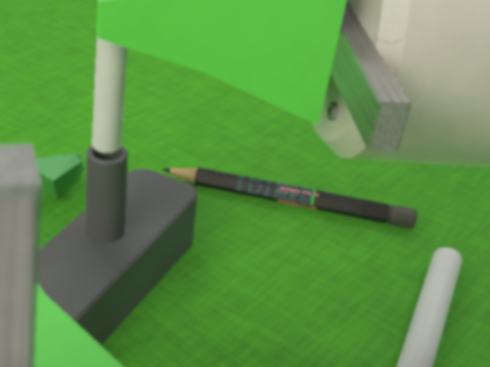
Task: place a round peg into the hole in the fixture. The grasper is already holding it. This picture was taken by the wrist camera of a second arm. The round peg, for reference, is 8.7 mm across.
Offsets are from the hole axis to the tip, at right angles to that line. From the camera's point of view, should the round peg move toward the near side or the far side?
Toward the far side.
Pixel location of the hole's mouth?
(107, 152)
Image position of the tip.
(106, 148)
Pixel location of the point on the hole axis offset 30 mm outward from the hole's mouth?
(109, 67)
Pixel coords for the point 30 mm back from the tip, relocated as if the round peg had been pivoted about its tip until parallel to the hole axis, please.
(108, 59)
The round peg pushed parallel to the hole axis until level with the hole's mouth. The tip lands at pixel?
(105, 170)
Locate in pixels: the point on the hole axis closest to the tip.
(107, 131)
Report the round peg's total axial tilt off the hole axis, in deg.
2°
